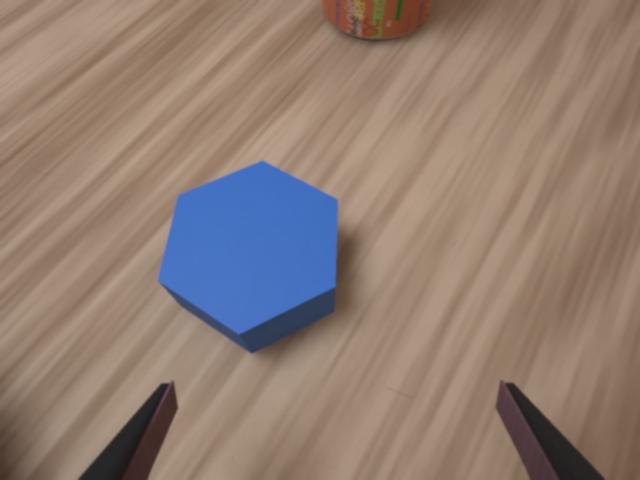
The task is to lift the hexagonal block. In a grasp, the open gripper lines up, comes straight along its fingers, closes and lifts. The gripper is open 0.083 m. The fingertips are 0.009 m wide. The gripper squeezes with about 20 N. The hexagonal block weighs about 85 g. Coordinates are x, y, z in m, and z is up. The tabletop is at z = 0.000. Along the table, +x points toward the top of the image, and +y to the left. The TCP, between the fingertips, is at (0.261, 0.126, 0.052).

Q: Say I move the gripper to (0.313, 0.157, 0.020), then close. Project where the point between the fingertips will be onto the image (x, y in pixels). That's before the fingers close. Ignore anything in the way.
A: (250, 264)

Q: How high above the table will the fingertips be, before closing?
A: 0.020 m

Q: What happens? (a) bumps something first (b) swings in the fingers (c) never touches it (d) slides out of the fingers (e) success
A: e
